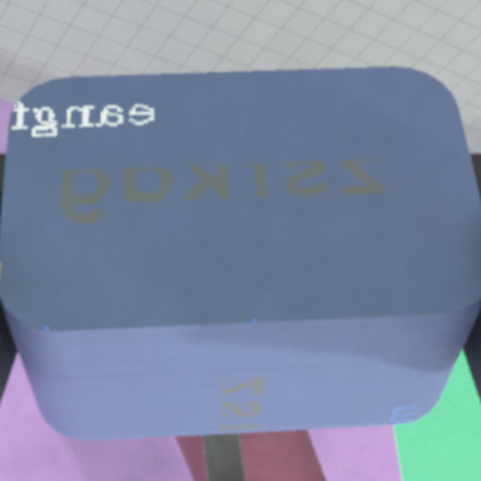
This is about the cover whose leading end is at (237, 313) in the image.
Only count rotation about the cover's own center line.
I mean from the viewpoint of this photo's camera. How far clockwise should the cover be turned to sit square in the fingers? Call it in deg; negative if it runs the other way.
4
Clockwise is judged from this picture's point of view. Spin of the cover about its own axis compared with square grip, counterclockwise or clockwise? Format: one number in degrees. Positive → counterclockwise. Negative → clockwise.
4
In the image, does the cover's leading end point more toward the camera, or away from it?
Away
